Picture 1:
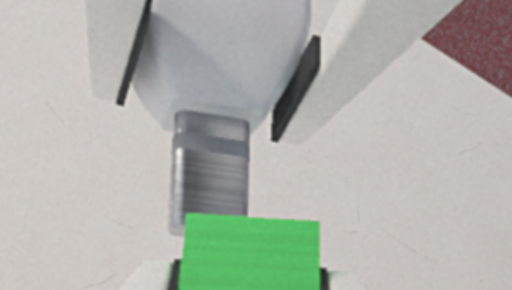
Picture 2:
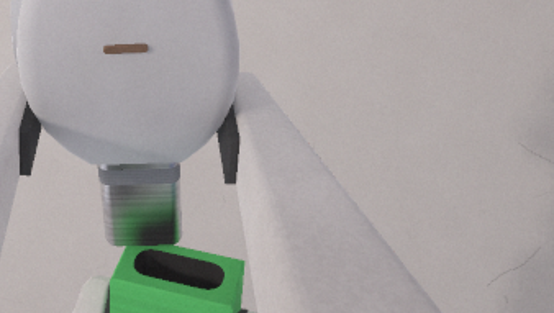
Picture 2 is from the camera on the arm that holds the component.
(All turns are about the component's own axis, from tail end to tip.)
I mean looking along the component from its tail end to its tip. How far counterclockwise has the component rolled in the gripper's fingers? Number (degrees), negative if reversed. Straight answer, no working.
0
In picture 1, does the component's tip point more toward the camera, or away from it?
toward
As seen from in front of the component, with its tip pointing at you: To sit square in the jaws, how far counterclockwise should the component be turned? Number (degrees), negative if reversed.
0
